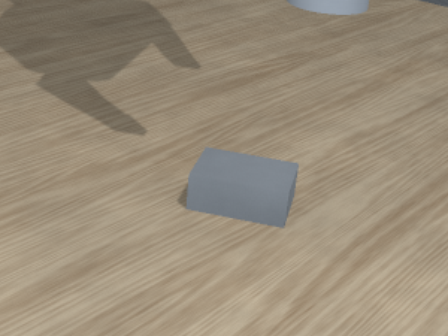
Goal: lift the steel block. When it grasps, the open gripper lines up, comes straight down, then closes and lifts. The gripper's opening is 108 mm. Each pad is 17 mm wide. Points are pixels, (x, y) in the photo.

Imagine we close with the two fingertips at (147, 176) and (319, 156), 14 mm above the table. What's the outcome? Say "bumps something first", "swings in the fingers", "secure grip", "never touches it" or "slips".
slips
